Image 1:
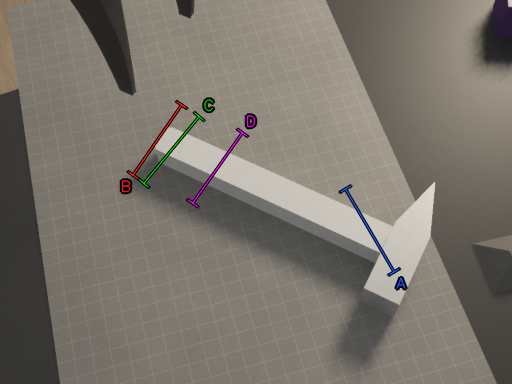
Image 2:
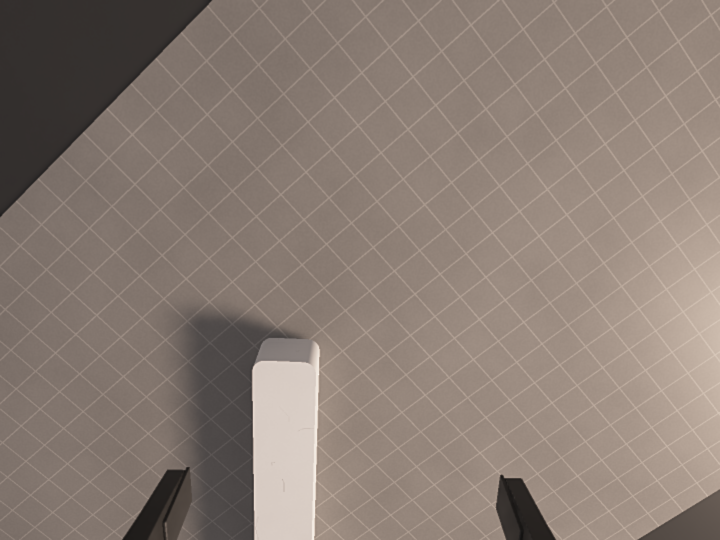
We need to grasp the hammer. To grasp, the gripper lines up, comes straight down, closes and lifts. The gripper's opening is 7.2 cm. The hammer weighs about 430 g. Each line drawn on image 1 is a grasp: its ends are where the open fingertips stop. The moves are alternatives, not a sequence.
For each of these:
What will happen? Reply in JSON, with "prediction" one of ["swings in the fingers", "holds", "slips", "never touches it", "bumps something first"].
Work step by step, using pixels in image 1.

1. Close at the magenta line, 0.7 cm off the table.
Open fingertips: [192, 203] and [242, 132]
Way in: clear.
The fingers overlap it by 1.2 cm from their tips.
Width at the pads: 2.2 cm
Once gripped, the pads press on it head-on.
Weight: about 430 g
Center of mass: [385, 248], 13.9 cm horizontally from the middle of where it's gripped
That's more twist than the pads can resist.
Answer: {"prediction": "swings in the fingers"}

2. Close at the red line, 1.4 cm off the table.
Open fingertips: [133, 175] and [181, 104]
Way in: clear.
The fingers overlap it by 0.5 cm from their tips.
They meet a corner or a slope.
That's too steep for friction to hold.
Answer: {"prediction": "slips"}
